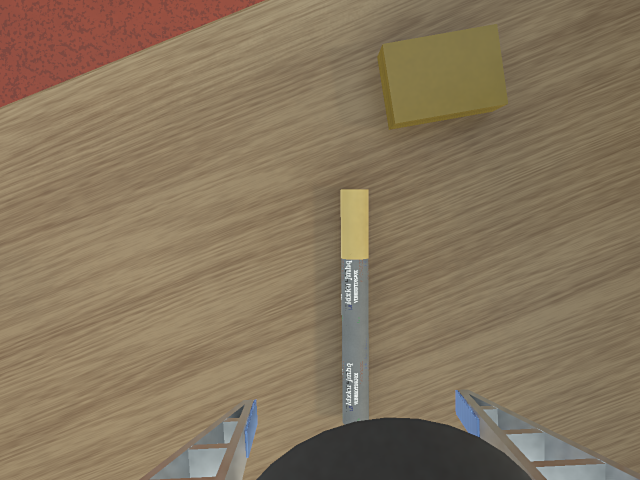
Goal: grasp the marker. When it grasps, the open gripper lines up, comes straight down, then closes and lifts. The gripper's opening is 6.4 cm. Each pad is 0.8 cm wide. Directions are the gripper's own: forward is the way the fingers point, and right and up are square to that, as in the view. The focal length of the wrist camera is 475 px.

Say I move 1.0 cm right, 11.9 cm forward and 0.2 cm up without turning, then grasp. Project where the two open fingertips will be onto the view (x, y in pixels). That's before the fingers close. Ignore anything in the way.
(299, 315) and (411, 310)

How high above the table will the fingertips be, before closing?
1.9 cm

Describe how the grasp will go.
The fingers miss it, and close on air.
